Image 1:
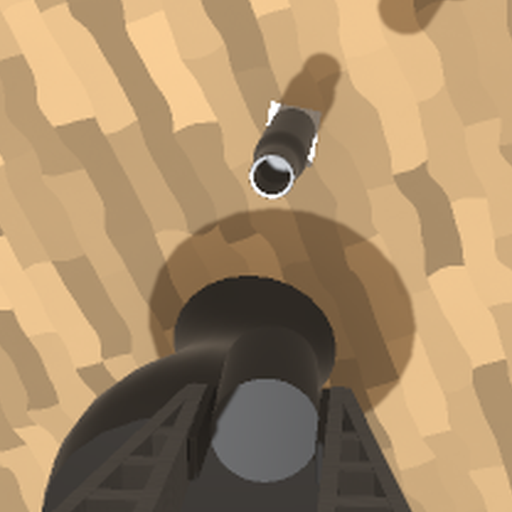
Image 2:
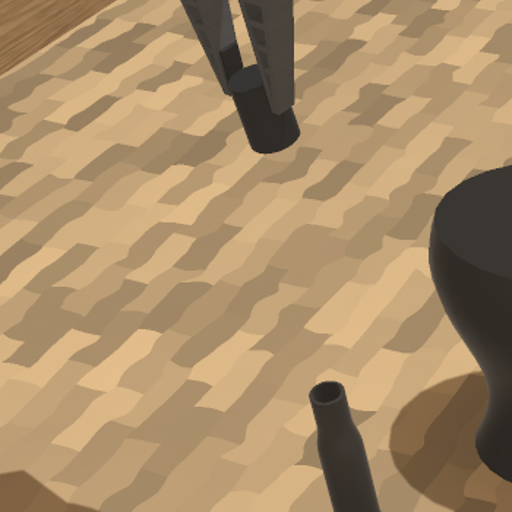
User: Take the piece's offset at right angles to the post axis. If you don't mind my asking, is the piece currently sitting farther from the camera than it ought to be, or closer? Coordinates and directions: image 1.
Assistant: farther
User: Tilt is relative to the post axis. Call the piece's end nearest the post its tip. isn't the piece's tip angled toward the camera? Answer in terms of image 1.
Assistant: no
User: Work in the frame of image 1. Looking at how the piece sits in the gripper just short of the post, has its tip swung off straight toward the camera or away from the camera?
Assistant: Its tip has swung 4.4° away from the camera.
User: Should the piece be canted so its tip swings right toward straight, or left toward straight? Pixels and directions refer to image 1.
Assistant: Right
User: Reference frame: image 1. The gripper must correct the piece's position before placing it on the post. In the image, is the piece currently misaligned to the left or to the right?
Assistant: To the right
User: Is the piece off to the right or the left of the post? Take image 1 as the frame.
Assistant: It's off to the right.
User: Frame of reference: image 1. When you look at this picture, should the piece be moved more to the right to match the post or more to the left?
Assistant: left
